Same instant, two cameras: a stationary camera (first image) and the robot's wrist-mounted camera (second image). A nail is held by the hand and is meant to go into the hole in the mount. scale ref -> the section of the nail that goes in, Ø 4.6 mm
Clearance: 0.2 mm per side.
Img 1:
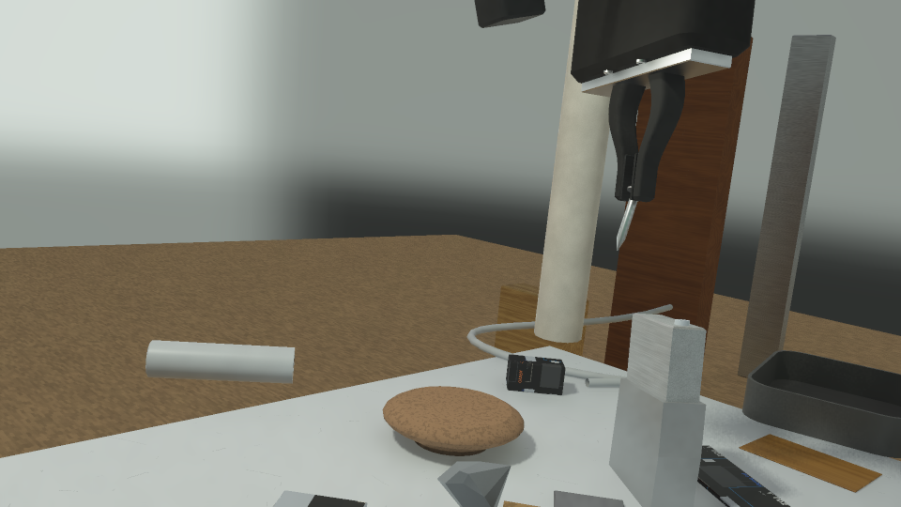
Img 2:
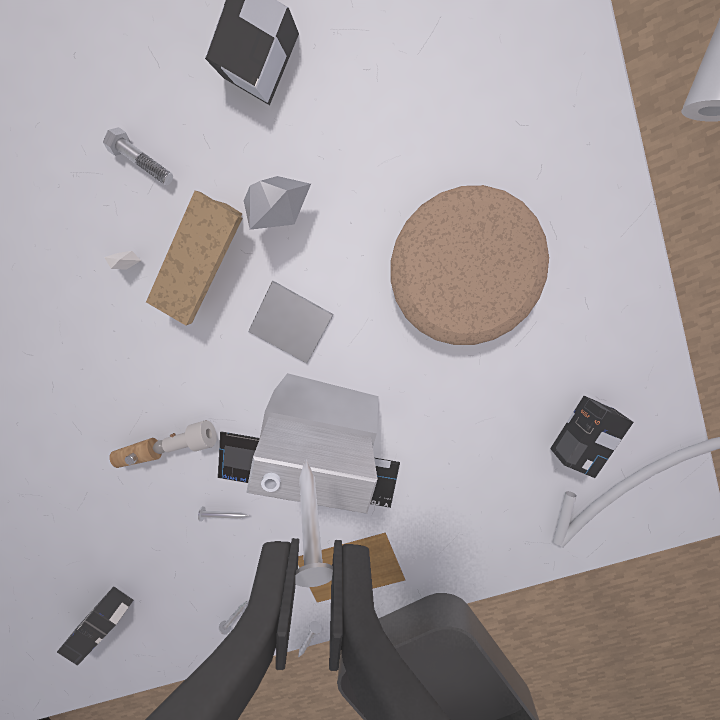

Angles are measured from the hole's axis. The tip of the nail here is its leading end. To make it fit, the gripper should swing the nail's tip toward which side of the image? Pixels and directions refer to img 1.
Right
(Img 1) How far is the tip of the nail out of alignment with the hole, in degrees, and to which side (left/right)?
11 degrees, left
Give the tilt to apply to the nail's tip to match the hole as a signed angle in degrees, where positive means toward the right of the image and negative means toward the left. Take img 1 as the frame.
+11°
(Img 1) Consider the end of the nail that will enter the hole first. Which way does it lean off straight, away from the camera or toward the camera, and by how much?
Toward the camera, 18°
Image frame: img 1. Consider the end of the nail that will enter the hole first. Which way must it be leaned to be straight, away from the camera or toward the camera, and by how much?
Away from the camera, 18°
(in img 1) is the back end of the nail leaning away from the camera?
yes
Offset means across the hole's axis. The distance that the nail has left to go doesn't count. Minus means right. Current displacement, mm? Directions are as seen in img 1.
36.3 mm
